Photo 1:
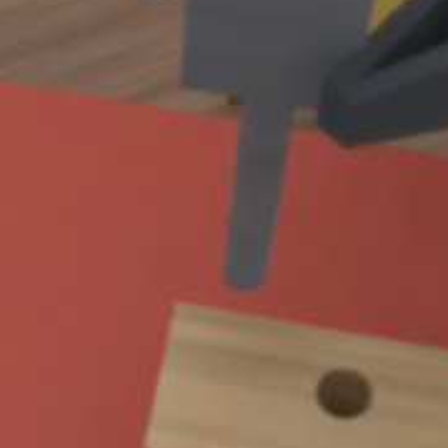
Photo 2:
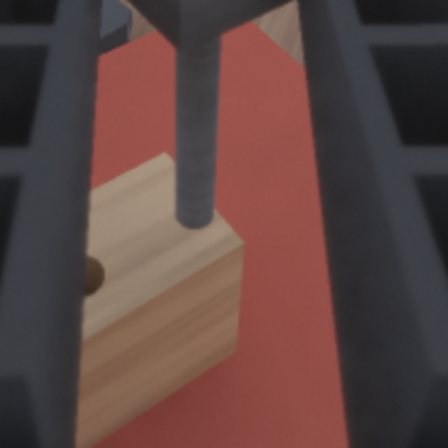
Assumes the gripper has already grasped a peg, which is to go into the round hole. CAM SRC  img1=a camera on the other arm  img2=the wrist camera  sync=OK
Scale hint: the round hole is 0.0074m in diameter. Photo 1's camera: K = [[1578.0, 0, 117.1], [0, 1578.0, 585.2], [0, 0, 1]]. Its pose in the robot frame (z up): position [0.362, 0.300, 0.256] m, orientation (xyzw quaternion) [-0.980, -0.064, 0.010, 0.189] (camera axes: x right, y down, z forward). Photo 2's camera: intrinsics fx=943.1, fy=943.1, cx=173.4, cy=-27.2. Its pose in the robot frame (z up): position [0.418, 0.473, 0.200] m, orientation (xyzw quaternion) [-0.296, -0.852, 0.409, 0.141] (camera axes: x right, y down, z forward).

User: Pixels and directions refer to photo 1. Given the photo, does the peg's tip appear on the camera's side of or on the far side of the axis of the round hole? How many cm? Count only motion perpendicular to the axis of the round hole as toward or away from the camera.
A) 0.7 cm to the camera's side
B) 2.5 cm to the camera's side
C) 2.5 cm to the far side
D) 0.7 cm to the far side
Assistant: D

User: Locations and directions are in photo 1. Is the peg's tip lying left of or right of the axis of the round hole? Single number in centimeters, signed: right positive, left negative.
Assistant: -1.5

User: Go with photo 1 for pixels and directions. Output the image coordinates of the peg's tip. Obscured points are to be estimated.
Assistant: [244, 272]

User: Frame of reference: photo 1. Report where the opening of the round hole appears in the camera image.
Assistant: [344, 393]

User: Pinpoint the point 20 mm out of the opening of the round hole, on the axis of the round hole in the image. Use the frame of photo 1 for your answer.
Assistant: [367, 310]

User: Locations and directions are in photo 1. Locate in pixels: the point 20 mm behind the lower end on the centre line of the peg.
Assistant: [258, 173]

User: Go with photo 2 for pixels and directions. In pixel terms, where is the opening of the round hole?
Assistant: [80, 276]

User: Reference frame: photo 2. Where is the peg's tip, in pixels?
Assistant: [194, 213]

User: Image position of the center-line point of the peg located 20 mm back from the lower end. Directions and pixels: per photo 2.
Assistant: [196, 117]

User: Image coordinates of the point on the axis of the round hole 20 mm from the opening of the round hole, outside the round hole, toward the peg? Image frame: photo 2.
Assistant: [71, 190]

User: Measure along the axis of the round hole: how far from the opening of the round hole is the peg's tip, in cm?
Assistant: 1.2 cm

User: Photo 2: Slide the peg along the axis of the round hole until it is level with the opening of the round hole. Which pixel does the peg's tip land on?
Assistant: [193, 262]

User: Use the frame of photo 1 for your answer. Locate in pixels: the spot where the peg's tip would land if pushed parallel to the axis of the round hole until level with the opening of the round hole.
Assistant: [237, 323]
